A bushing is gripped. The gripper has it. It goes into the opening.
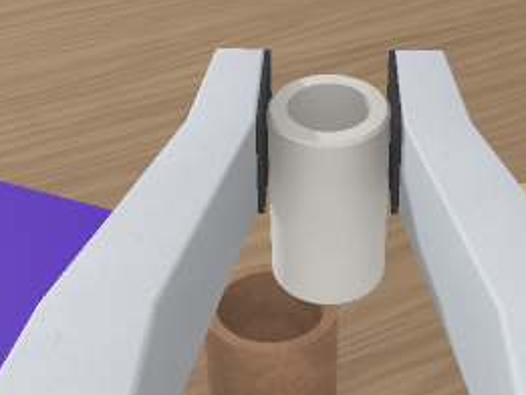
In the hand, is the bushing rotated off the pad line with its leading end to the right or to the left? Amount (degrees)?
0°

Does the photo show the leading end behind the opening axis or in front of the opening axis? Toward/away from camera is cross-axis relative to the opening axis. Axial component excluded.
In front

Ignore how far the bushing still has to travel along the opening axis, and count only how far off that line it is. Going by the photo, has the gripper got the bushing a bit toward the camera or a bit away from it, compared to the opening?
A bit toward the camera, 2 mm.

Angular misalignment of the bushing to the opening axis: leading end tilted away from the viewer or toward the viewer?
Away

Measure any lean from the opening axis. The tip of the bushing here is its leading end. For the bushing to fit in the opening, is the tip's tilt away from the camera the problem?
Yes

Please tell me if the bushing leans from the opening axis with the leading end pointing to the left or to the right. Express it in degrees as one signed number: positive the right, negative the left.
1

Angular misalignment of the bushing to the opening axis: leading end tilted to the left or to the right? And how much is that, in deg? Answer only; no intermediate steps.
Right, 1°
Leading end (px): x=328, y=264
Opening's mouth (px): x=270, y=305
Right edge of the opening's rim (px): x=325, y=305
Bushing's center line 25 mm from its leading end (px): x=328, y=135
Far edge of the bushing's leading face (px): x=327, y=226
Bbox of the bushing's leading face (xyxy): [272, 226, 384, 304]
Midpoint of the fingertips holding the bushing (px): x=329, y=93
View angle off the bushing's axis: 47°
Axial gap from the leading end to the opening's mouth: 10 mm
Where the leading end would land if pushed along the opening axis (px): x=327, y=314
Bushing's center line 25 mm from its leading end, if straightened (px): x=329, y=126
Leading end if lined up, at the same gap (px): x=269, y=255
